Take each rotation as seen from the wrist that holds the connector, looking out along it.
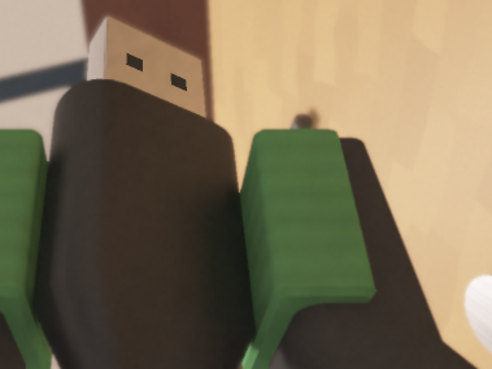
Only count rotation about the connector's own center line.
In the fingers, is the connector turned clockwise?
yes
